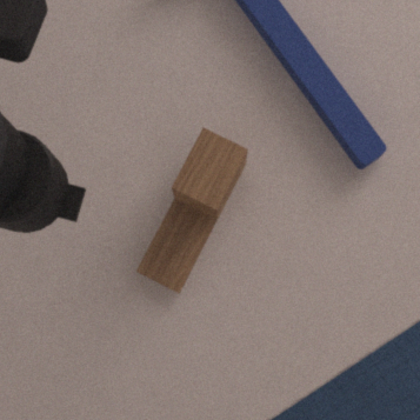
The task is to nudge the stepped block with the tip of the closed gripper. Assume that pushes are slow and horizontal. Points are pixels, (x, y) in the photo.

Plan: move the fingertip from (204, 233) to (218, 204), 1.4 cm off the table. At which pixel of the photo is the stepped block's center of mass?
(203, 189)

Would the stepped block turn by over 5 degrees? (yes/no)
yes
